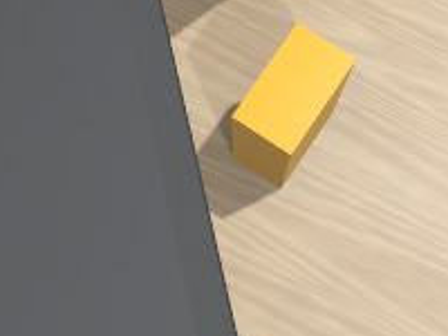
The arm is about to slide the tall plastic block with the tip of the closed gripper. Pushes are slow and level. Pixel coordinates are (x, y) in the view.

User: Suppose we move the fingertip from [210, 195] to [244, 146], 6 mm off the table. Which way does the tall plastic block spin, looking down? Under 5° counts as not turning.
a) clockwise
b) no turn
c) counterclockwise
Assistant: a
